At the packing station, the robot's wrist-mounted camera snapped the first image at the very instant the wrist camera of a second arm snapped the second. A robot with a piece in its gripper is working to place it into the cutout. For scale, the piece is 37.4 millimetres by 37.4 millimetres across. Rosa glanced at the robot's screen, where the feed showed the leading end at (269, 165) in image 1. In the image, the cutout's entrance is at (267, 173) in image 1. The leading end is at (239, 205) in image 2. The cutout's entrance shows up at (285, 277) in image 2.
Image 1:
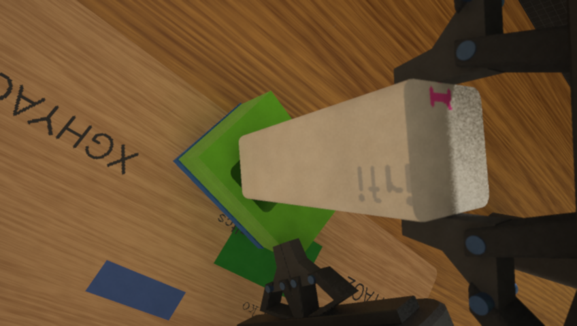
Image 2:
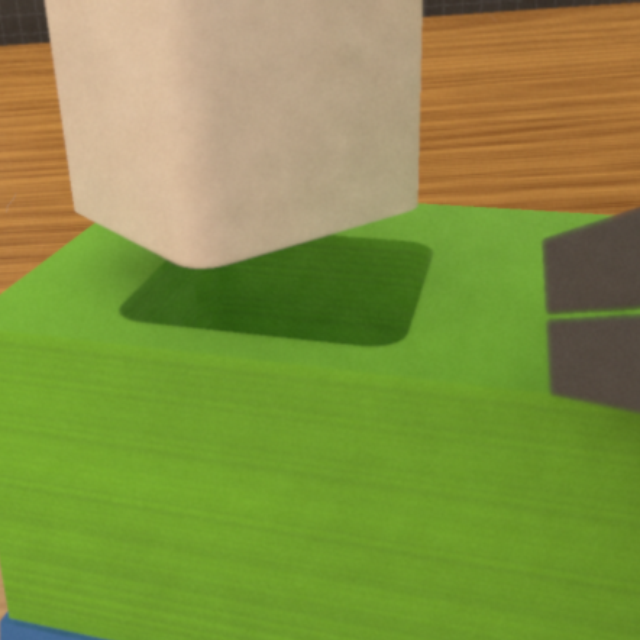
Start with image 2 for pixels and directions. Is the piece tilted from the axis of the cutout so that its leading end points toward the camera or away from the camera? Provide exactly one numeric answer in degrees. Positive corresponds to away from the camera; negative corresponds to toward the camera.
-0.8

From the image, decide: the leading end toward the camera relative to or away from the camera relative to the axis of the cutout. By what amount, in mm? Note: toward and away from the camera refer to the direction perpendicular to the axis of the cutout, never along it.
Away, 1.9 mm

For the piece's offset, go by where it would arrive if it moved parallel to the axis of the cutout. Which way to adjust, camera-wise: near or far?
Near.

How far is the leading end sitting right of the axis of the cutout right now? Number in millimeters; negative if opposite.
-6.3

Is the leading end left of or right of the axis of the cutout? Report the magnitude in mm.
Left, 6.3 mm

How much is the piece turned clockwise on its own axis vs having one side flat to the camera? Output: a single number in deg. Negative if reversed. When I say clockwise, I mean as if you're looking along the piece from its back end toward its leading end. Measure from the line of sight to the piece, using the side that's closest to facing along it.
-32.7

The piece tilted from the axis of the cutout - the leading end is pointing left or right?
Right

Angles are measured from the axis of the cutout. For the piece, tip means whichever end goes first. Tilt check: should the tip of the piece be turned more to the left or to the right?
left
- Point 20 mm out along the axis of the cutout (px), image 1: (283, 173)
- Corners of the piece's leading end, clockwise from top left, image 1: (238, 135), (292, 134), (297, 192), (242, 199)
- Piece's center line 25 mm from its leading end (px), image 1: (290, 163)
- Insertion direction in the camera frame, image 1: [-0.53, 0.02, 0.85]
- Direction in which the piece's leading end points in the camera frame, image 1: [-0.51, 0.05, 0.86]
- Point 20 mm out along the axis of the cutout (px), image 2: (285, 140)
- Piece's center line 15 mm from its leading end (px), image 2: (233, 98)
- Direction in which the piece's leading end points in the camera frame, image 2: [0.07, 0.90, 0.43]
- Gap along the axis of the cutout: 10.3 mm
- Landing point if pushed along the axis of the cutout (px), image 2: (241, 273)
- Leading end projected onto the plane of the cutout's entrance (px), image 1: (261, 165)

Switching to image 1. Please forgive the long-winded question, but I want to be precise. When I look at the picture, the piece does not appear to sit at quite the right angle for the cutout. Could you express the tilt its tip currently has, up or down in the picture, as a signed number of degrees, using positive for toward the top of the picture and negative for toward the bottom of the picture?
-1.8°

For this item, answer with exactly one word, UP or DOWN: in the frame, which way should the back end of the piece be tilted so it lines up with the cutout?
DOWN

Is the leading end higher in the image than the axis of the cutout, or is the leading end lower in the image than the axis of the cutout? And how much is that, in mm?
Higher, 4.9 mm

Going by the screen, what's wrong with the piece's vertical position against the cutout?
It's high
